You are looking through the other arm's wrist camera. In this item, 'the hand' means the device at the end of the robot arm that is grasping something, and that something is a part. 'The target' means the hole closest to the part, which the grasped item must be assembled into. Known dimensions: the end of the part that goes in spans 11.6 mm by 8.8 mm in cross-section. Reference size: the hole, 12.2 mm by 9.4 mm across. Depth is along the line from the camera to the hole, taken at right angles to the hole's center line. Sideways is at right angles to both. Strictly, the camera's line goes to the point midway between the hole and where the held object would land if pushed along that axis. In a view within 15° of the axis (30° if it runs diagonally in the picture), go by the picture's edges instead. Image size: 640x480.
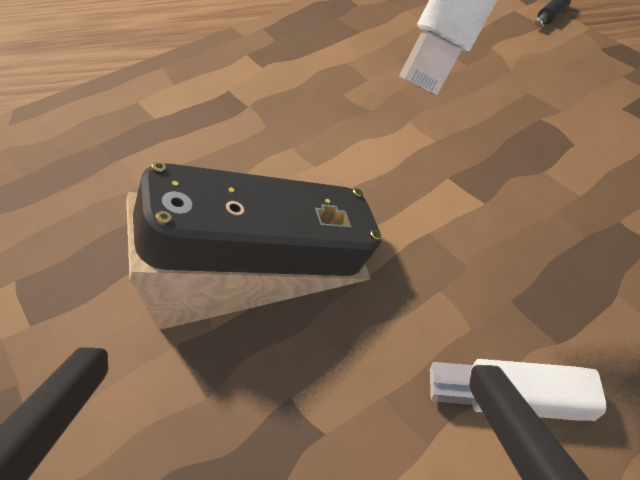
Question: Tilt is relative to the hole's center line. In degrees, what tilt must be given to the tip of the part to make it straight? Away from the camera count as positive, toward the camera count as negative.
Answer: +21°
